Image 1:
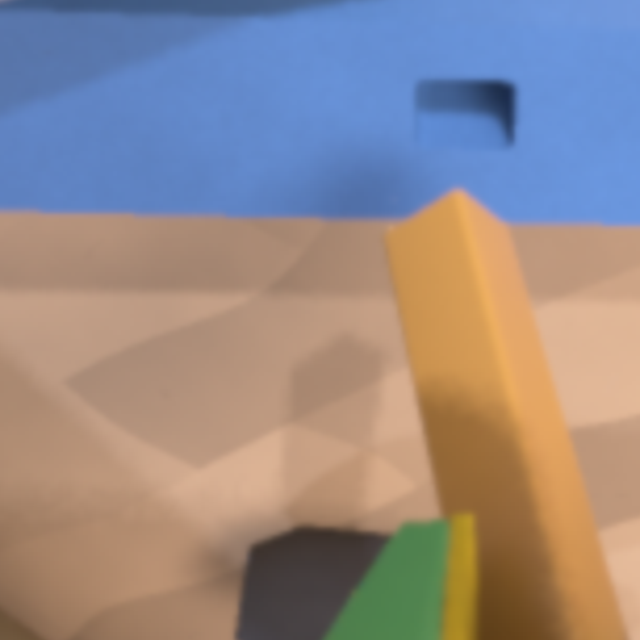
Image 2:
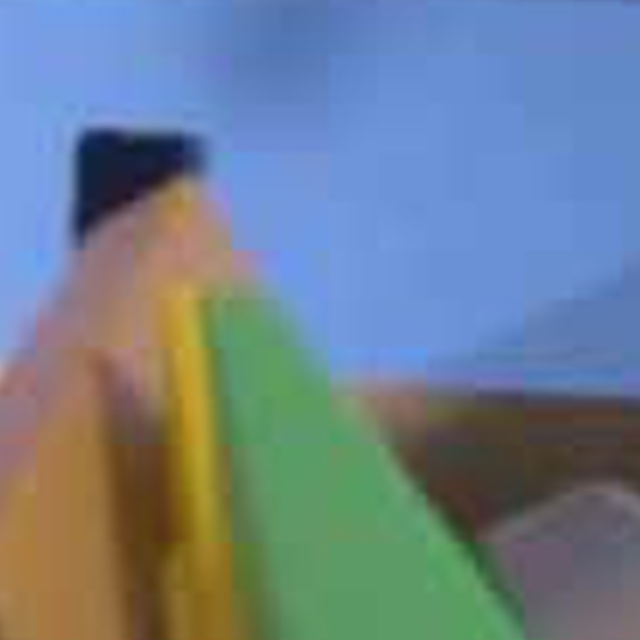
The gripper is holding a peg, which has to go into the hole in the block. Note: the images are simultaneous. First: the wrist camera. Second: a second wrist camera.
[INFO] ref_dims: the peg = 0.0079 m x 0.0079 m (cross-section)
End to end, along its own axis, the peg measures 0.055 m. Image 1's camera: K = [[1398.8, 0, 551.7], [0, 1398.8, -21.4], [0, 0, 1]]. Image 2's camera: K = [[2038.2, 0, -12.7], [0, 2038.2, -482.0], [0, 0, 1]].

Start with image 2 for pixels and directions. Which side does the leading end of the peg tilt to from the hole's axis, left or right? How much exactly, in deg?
right, 13 degrees
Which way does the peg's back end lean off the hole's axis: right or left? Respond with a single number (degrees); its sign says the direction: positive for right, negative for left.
-13
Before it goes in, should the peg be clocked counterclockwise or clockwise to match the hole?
clockwise
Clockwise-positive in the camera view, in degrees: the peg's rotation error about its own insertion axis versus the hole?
-36°
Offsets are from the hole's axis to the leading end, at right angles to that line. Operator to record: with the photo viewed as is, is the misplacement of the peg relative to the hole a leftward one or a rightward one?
Rightward
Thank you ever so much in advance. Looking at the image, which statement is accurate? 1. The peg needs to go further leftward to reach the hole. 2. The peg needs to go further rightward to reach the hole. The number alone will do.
1
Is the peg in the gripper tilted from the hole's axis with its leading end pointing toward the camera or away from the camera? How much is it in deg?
away, 4 degrees
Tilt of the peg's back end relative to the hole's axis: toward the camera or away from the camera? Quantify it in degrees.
toward, 4 degrees
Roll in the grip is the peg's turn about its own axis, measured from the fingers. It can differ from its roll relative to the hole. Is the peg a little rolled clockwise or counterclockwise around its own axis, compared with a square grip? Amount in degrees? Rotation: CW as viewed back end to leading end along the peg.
counterclockwise, 31 degrees
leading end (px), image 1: (445, 230)
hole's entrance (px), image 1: (465, 115)
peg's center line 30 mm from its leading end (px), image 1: (534, 583)
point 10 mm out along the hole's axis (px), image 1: (462, 203)
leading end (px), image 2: (176, 259)
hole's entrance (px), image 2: (139, 199)
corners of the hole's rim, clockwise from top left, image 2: (75, 126), (210, 134), (203, 271), (68, 264)
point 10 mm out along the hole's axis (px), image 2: (151, 244)
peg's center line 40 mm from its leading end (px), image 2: (36, 542)
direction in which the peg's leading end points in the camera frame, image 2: [0.23, 0.06, 0.97]
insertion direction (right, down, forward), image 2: [0.00, 0.06, 1.00]
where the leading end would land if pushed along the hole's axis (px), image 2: (159, 199)
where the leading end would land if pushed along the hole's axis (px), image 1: (450, 115)
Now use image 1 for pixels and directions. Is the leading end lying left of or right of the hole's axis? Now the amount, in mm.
left, 1.3 mm
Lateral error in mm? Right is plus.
-1.3 mm
